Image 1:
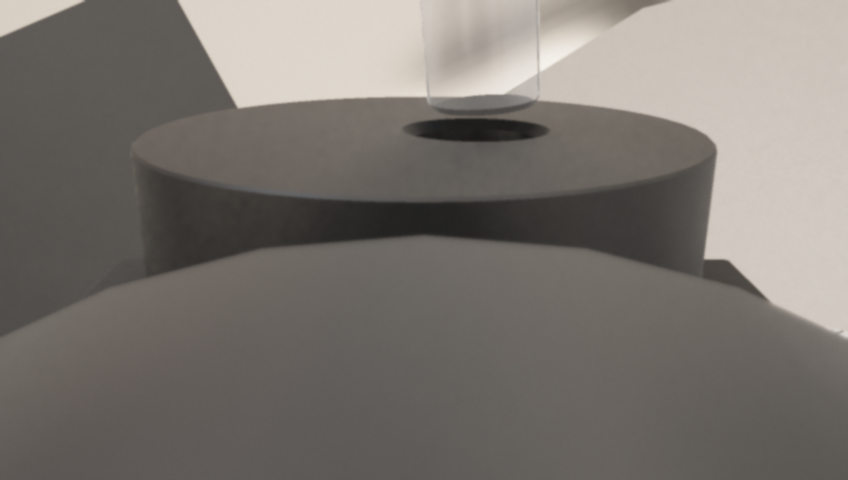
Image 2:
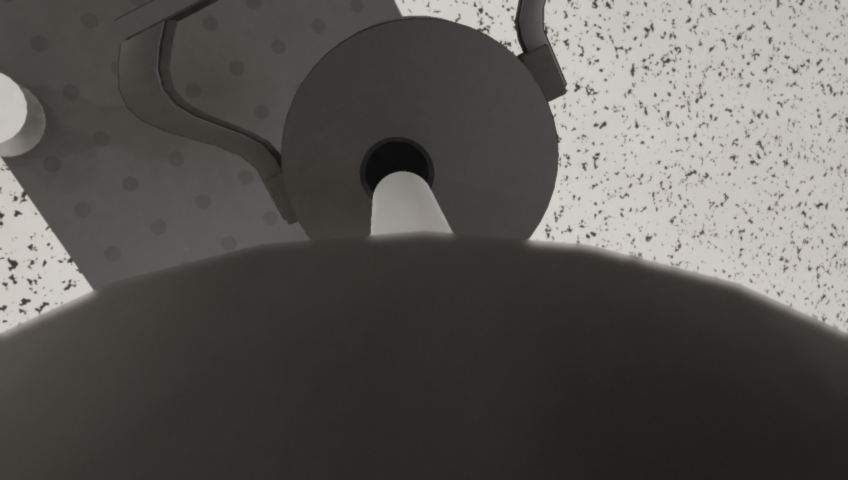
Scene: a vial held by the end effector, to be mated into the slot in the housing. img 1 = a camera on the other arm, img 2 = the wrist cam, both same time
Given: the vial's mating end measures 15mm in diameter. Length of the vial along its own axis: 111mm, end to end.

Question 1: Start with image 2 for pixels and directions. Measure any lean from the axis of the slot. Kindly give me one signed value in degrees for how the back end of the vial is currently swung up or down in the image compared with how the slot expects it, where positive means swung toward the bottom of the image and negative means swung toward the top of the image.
-6°

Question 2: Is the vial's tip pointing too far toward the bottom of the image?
Yes

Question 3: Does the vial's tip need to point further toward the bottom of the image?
No

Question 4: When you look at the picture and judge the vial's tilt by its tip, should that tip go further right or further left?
The tip should go further right.

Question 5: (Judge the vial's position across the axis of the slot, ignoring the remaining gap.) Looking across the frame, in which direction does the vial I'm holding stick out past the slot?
To the right.

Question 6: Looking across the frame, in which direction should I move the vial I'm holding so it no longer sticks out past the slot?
To the left.

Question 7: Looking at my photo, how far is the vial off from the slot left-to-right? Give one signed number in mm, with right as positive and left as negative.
+1.4 mm

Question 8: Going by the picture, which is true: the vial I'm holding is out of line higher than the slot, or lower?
lower

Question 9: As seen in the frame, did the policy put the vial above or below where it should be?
Below

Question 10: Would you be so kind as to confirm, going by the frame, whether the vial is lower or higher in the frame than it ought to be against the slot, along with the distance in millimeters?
Lower, 6.4 mm
